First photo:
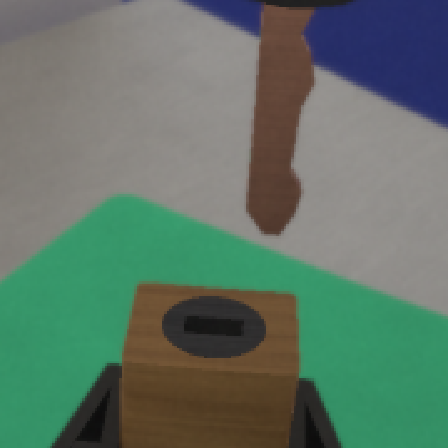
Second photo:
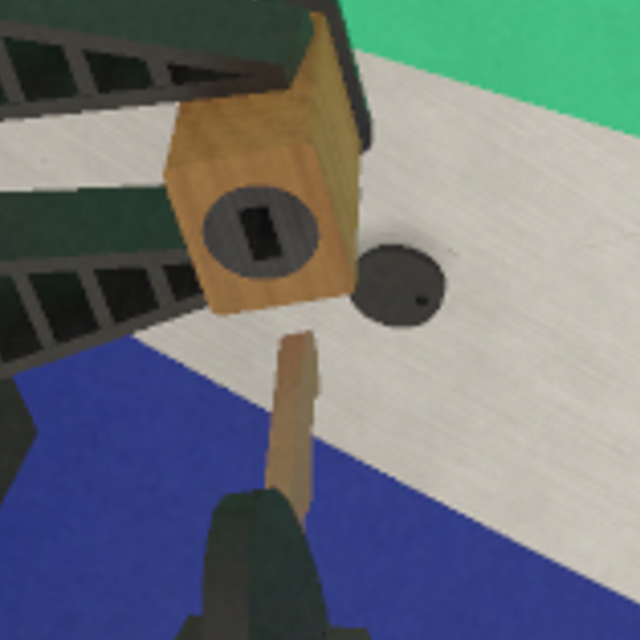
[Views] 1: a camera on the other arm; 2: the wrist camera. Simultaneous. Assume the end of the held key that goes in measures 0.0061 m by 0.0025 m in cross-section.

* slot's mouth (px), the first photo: (214, 326)
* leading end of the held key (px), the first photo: (271, 229)
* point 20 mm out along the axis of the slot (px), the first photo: (226, 174)
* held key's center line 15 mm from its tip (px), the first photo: (283, 108)
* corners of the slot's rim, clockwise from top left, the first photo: (185, 315), (243, 320), (243, 336), (183, 332)
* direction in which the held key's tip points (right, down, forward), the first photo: [-0.04, 0.94, 0.33]
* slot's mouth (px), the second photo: (260, 233)
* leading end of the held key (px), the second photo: (301, 339)
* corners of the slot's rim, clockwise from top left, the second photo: (237, 209), (267, 204), (284, 256), (254, 261)
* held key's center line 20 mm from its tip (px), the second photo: (289, 482)
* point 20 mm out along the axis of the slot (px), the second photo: (245, 359)
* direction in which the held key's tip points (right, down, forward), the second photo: [0.08, -0.47, 0.88]
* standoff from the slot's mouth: 11.5 mm
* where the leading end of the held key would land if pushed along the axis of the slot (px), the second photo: (307, 269)
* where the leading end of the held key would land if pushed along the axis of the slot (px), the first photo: (261, 311)

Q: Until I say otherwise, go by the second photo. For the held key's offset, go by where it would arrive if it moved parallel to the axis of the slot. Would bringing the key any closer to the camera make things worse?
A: No

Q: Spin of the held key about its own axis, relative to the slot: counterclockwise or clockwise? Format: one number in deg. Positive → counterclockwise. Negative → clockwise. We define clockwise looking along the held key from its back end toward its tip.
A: 1

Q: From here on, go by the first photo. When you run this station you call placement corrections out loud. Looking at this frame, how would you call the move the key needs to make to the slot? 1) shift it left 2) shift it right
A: 1

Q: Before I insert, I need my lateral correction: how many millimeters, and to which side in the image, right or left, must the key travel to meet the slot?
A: 5.4 mm, left
